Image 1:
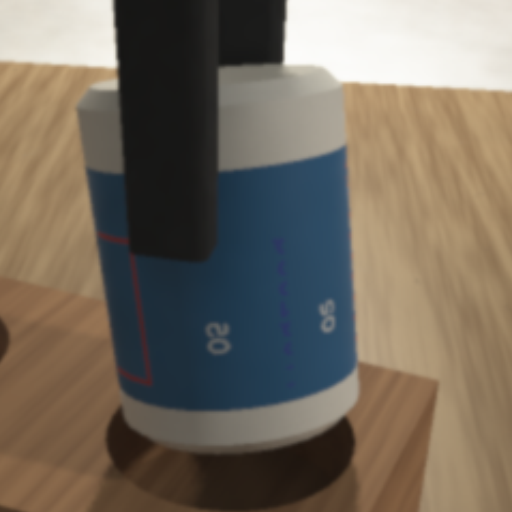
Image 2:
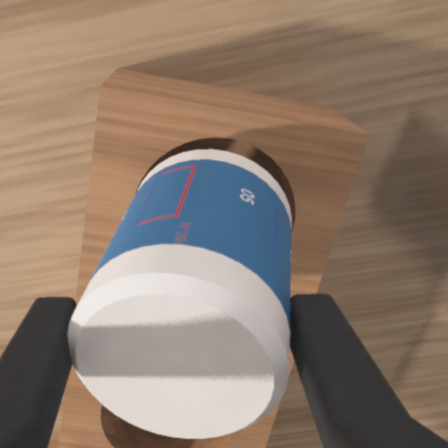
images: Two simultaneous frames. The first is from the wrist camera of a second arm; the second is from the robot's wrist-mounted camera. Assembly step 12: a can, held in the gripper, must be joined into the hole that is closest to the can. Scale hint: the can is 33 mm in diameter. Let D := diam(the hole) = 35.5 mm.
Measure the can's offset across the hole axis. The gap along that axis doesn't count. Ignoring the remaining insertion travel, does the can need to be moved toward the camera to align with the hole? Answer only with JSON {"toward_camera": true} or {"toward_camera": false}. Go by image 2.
{"toward_camera": false}

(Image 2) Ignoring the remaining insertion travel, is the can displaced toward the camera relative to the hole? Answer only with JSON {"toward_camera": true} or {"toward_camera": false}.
{"toward_camera": true}

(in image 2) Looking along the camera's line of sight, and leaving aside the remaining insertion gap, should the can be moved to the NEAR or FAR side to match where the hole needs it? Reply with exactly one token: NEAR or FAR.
FAR

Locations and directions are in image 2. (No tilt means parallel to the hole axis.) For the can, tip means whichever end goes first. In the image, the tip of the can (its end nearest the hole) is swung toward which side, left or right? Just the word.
right

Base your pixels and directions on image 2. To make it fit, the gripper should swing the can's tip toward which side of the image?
Left

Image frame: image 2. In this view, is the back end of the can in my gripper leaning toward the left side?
Yes

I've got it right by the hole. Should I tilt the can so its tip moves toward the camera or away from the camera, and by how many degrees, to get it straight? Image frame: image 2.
Tip away from the camera, 7°
